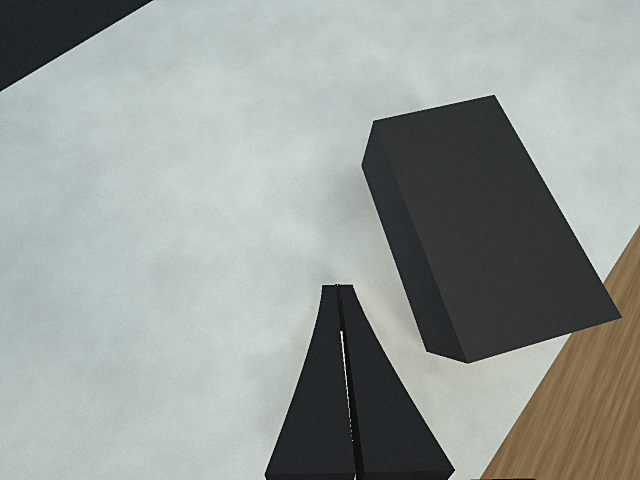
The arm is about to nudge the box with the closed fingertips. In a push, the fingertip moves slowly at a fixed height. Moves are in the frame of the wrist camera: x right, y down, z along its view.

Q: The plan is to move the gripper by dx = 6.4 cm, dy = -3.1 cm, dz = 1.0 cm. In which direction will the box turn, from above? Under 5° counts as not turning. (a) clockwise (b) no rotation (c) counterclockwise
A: b

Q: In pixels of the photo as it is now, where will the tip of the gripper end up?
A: (446, 232)

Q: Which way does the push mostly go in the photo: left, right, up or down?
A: right

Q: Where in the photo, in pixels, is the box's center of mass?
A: (460, 223)

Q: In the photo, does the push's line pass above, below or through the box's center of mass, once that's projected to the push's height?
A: Through it
